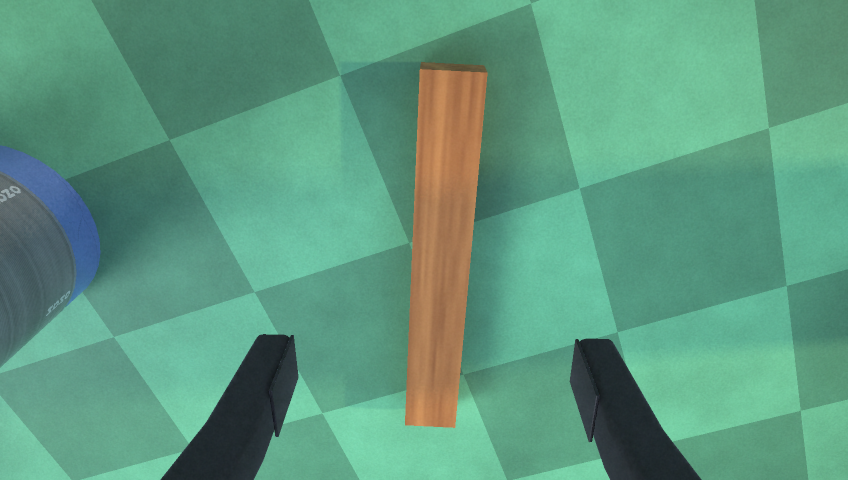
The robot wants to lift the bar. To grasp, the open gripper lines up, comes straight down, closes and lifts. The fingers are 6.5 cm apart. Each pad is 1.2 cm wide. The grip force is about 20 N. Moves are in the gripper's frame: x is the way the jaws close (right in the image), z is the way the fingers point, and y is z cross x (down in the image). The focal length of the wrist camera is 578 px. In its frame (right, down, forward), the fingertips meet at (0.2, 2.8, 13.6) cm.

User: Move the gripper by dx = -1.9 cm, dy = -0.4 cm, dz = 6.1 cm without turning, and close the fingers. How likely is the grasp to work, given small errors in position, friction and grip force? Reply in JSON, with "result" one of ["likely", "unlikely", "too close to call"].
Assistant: {"result": "too close to call"}
